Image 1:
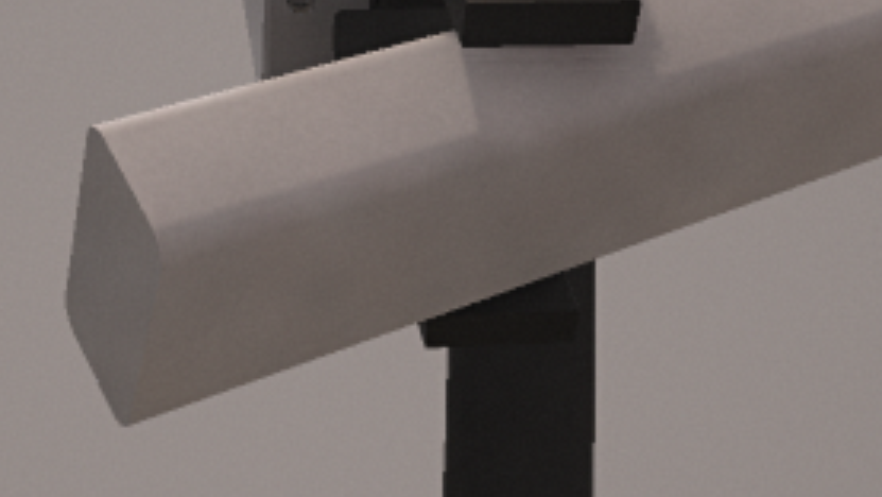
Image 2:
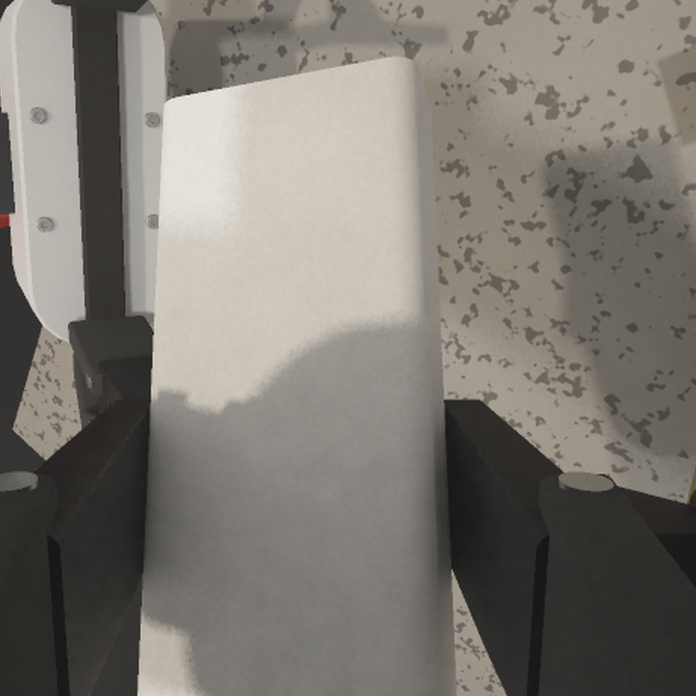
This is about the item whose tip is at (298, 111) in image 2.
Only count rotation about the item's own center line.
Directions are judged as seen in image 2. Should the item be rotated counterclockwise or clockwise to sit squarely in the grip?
Clockwise
